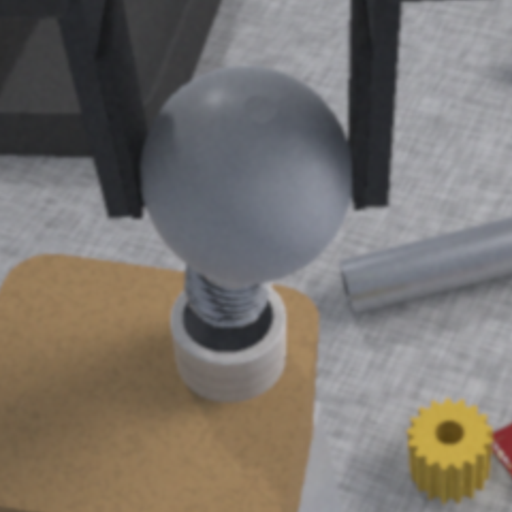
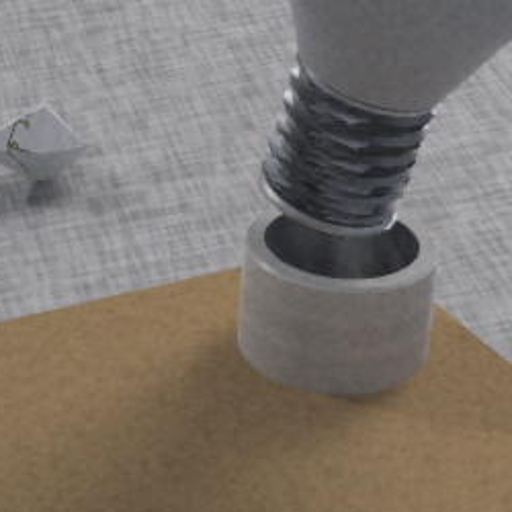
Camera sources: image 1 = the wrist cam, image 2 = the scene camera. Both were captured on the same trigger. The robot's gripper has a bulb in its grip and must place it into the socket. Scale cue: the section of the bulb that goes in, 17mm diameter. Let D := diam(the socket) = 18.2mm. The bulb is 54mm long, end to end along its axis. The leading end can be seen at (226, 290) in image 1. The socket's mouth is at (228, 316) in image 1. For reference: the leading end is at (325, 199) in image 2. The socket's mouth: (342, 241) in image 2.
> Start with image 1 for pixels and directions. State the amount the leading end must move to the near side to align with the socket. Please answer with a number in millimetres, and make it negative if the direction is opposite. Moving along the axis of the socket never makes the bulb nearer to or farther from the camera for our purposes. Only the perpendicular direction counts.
3
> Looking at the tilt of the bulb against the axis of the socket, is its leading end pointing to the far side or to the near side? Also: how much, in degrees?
far side, 11°
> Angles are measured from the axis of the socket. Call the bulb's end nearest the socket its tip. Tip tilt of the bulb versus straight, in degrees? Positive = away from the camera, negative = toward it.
+11°
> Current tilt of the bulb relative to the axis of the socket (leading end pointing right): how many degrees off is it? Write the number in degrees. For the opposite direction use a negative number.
-7
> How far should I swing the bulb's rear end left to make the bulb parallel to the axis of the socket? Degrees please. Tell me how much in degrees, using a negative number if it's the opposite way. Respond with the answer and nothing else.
7
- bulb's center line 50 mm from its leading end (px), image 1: (257, 126)
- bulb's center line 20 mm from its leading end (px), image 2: (379, 45)
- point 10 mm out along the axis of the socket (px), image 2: (349, 162)
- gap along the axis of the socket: 4 mm
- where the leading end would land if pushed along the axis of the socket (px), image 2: (322, 231)
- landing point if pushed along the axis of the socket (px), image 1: (227, 303)
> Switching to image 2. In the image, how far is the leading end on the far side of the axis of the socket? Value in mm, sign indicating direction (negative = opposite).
2
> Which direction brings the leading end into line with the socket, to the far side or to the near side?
near side
